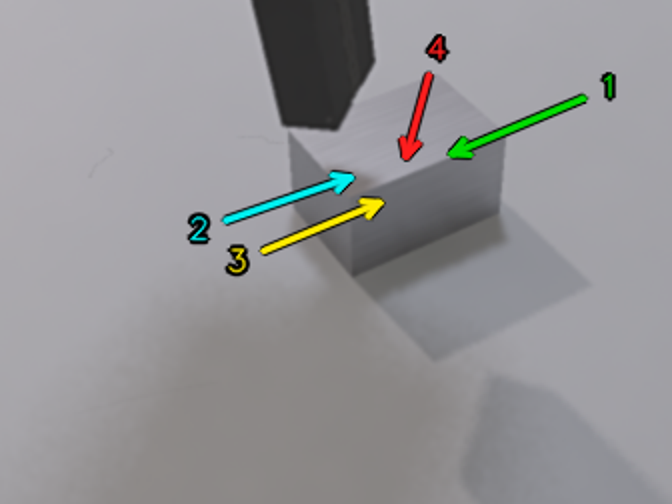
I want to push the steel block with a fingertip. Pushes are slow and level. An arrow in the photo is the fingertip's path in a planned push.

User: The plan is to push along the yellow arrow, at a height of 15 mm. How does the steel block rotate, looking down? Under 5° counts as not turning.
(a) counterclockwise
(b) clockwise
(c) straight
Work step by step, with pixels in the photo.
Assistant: The push goes from [263, 250] to [380, 202].
In the photo, it goes mostly right.
The center of mass is at [396, 171]. Projected to the push's height, it's at [396, 160].
The push's line passes below the center of mass.
Pushing right, below the center of mass, turns it counterclockwise.
Answer: a
